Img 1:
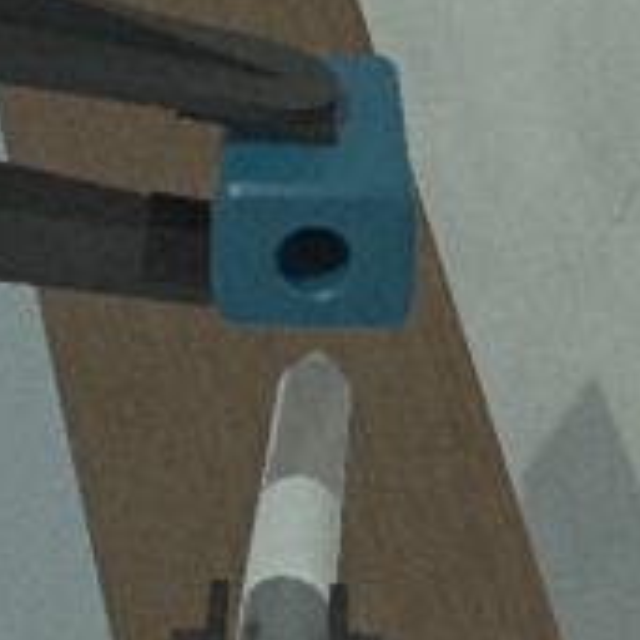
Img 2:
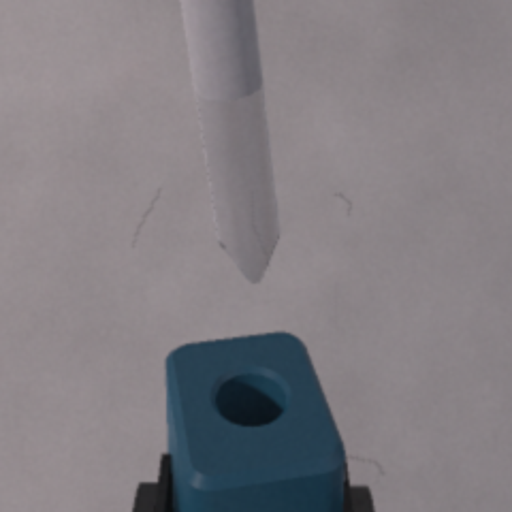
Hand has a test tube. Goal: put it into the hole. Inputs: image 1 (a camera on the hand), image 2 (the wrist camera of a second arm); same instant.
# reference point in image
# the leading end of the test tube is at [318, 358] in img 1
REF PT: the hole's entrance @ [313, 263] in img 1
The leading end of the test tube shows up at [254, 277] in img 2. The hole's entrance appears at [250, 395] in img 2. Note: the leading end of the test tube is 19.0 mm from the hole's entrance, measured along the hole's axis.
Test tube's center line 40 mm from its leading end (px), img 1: [290, 579]
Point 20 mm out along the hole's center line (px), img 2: [251, 274]
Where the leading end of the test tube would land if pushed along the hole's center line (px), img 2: [253, 392]

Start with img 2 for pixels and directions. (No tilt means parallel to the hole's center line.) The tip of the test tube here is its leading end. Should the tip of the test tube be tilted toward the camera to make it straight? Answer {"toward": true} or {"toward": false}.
{"toward": true}

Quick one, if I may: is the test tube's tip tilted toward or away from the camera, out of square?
Away

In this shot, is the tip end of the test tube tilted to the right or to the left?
It's tilted to the right.

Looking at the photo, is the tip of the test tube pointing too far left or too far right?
It's pointing too far right.

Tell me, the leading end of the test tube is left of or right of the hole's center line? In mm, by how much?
Right, 0.4 mm
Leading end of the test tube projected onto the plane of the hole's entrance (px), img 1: [317, 267]
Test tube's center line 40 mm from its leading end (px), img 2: [218, 9]
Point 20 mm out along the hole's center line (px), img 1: [314, 360]

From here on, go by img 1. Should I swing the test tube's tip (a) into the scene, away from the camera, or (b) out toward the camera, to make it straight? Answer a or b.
b

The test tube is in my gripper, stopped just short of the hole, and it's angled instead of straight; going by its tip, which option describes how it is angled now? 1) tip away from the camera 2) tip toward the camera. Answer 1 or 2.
1

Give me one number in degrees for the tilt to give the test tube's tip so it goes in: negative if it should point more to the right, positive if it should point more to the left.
+4°

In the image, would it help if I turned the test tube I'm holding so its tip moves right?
No
